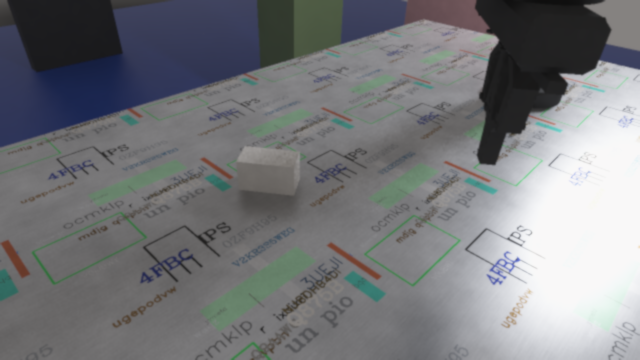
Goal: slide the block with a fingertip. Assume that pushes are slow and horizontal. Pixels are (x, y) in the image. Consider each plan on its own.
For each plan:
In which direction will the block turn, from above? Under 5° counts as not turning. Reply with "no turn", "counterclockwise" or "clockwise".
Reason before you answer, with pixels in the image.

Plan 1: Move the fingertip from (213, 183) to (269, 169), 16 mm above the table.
Center of mass: (269, 170)
The line of the push goes through the center of mass.
The fingertip meets that side 53° from head-on, so it slides along it, and the force ends up left of the center of mass.
That turns it clockwise.
Answer: clockwise

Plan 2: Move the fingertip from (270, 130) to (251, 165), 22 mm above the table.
Center of mass: (269, 170)
Looking along the push, its line passes 13 mm right of the center of mass.
Pushing on the right turns it counterclockwise.
Answer: counterclockwise

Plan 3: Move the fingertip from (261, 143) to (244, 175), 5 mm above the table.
Center of mass: (269, 170)
Looking along the push, its line passes 24 mm right of the center of mass.
Pushing on the right turns it counterclockwise.
Answer: counterclockwise

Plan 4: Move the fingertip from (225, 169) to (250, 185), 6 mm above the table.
Center of mass: (269, 170)
Looking along the push, its line passes 18 mm right of the center of mass.
Pushing on the right turns it counterclockwise.
Answer: counterclockwise

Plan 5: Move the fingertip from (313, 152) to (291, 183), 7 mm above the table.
Center of mass: (269, 170)
Looking along the push, its line passes 21 mm left of the center of mass.
Pushing on the left turns it clockwise.
Answer: clockwise

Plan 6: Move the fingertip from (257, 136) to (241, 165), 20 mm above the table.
Center of mass: (269, 170)
Looking along the push, its line passes 23 mm right of the center of mass.
Pushing on the right turns it counterclockwise.
Answer: counterclockwise
